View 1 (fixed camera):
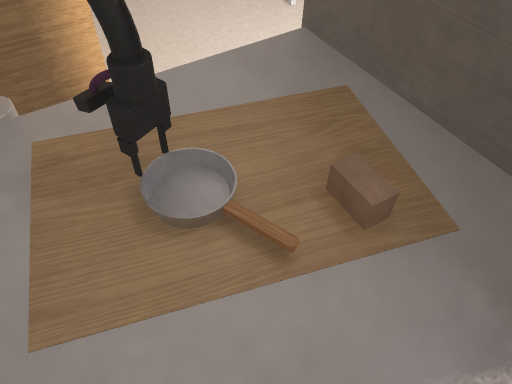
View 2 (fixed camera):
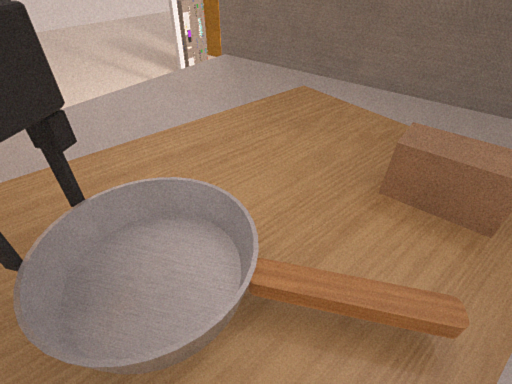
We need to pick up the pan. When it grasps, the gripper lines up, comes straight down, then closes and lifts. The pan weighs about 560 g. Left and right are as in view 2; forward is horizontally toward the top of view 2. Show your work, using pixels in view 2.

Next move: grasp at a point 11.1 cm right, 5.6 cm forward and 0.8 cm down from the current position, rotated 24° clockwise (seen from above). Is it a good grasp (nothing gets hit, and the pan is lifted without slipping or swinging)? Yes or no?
Open fingertips: [175, 213] and [221, 181]
Their height above the table: 2.0 cm
Way in: clear.
The fingers overlap it by 2.0 cm from their tips.
Width at the pads: 1.4 cm
Once gripped, the pads press on it about 25° from head-on.
Weight: about 560 g
Center of mass: [165, 268], 7.7 cm horizontally from the middle of where it's gripped
That's more twist than the pads can resist.
Answer: No
